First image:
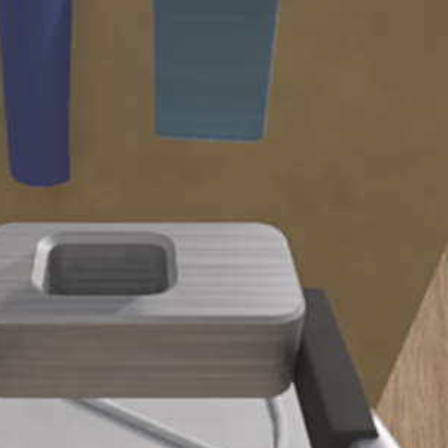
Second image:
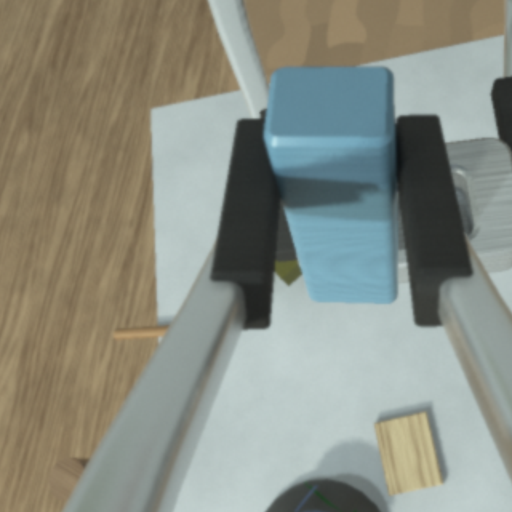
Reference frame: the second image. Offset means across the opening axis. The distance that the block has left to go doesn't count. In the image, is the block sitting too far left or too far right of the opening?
Left

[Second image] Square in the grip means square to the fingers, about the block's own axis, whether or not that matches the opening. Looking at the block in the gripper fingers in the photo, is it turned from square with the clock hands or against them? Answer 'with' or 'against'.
with

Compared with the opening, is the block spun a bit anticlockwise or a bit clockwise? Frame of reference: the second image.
clockwise

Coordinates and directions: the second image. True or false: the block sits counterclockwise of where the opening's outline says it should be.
False.

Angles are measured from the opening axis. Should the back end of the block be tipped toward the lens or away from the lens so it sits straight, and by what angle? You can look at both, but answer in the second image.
Toward the lens, 9°

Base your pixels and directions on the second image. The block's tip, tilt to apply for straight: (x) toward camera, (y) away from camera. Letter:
y

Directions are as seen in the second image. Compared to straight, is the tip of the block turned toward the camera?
Yes

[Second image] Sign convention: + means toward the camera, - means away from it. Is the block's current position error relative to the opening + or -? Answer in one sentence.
The error is +.

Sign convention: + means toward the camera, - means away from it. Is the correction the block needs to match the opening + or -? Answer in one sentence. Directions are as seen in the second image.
The correction is -.
